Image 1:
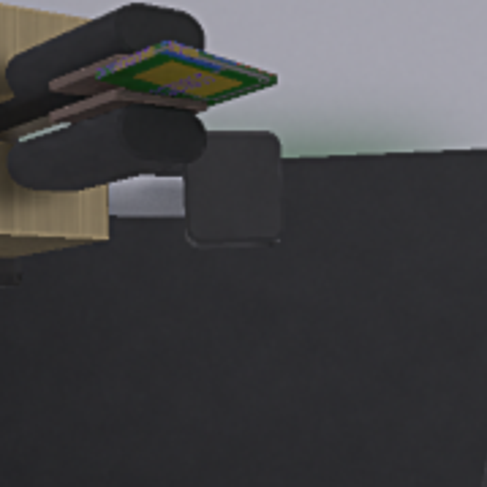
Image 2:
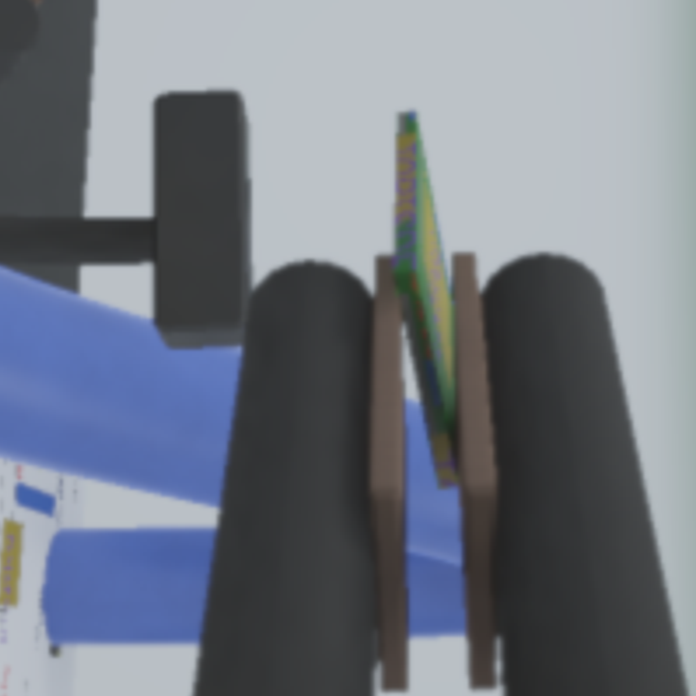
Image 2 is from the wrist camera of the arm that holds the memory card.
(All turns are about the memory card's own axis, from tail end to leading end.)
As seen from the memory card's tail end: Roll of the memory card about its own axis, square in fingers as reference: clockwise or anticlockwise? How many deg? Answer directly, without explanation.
8° anticlockwise
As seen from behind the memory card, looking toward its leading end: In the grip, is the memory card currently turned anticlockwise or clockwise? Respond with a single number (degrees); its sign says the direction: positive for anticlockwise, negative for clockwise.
8
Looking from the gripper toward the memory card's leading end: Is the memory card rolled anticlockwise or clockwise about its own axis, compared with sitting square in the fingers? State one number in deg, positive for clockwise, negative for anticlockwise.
-8
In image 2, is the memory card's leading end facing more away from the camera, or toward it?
Away
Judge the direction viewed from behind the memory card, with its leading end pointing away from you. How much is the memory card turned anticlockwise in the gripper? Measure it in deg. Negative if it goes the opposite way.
8
